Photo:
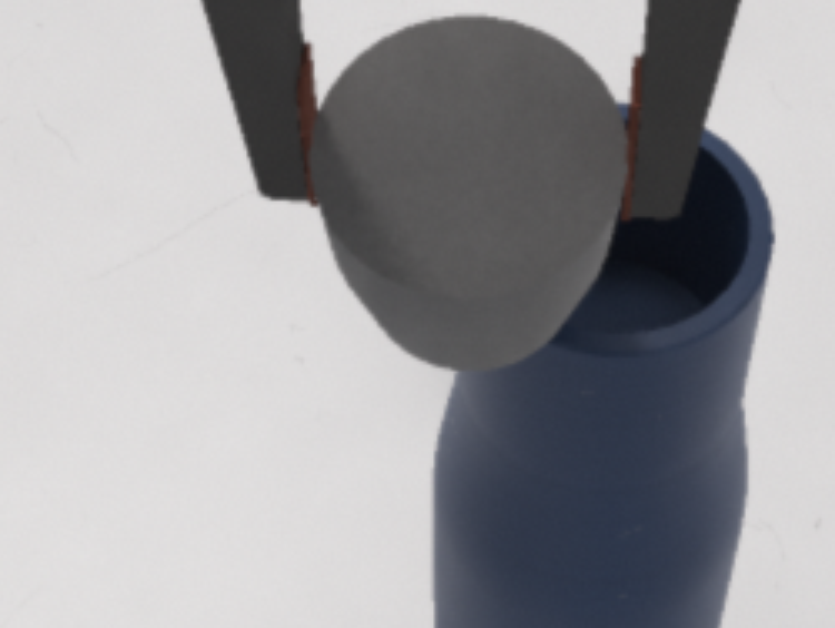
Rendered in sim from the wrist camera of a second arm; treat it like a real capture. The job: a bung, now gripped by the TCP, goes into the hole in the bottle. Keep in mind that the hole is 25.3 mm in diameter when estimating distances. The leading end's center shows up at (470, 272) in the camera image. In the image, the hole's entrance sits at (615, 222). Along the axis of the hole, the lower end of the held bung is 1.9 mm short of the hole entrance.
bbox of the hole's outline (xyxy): [482, 118, 749, 333]
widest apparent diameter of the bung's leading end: 214 px
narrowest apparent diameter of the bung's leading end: 193 px
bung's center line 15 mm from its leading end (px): (469, 199)
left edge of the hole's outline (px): (482, 215)
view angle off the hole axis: 36°
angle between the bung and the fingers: 9°
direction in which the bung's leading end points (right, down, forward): [0.03, 0.39, 0.92]
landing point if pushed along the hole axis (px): (469, 284)
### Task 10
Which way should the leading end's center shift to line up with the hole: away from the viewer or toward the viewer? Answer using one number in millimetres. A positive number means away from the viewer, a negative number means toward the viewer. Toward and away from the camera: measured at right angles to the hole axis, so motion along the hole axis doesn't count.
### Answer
8.1
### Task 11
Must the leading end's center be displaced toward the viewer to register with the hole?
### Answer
no
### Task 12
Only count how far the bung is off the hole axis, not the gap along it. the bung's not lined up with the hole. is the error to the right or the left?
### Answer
to the left
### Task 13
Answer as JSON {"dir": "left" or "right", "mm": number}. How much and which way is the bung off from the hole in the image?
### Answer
{"dir": "left", "mm": 13.3}
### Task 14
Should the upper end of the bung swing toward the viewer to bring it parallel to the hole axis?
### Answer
no
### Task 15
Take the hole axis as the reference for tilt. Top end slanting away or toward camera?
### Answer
toward
